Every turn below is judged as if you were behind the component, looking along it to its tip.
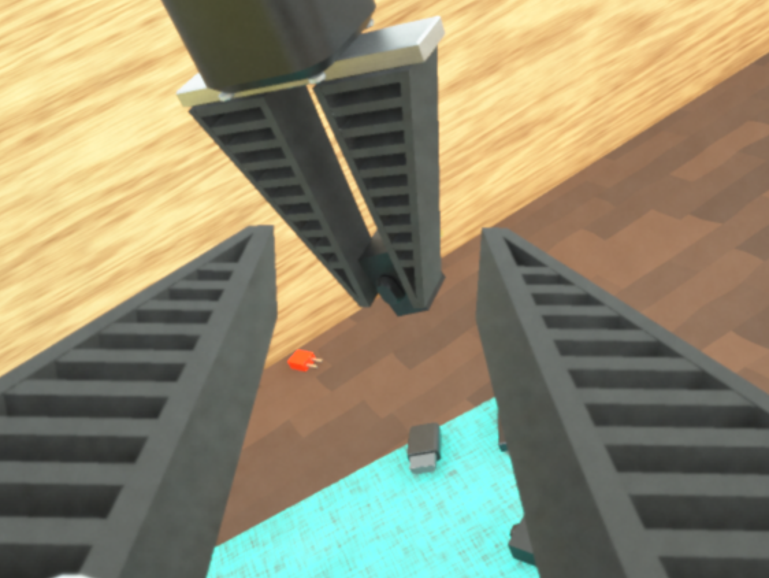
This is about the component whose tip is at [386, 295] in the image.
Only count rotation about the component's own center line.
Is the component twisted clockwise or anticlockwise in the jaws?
Clockwise
